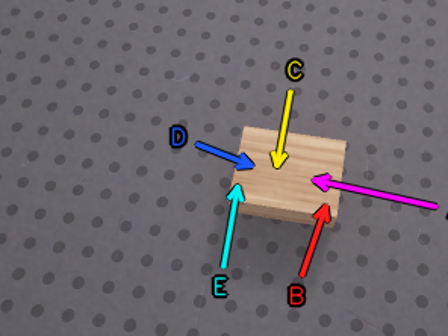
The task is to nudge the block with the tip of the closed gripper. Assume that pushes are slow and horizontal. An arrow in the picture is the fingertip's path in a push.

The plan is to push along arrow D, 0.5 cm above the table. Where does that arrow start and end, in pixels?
From (197, 144) to (251, 165)

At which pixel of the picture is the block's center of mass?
(288, 177)

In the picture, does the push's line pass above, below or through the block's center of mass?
Through it

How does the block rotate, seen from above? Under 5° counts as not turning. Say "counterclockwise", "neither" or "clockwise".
neither
